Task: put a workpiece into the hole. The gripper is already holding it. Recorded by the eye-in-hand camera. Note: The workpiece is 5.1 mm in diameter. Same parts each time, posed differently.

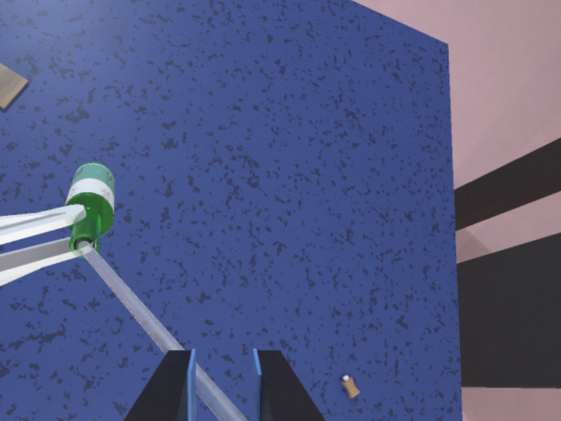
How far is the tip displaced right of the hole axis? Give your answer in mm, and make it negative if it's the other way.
-0.1
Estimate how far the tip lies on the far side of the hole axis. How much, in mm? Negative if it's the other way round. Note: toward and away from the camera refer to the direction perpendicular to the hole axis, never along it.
-0.3

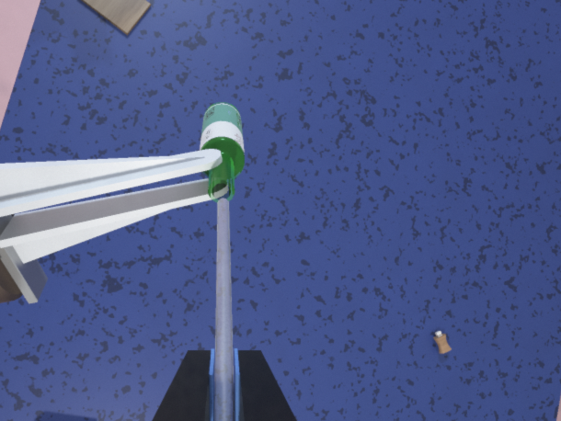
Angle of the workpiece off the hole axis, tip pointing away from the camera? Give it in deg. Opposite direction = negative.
0
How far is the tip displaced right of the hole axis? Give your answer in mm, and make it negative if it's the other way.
+0.9
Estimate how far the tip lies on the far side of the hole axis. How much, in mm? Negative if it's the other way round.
+1.0

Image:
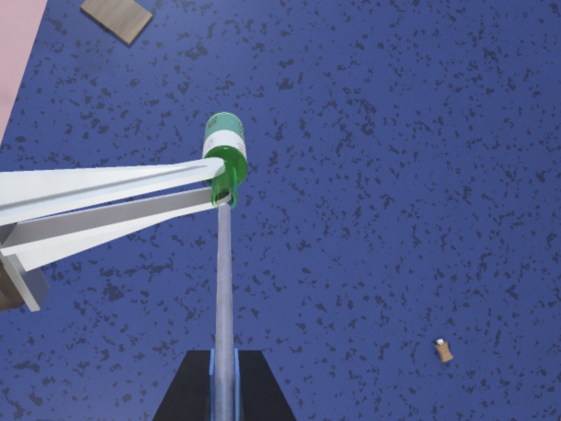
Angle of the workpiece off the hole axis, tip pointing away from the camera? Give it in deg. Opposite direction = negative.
0
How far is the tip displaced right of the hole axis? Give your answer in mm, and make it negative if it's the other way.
0.0
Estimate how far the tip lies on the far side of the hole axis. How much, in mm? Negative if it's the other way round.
0.0
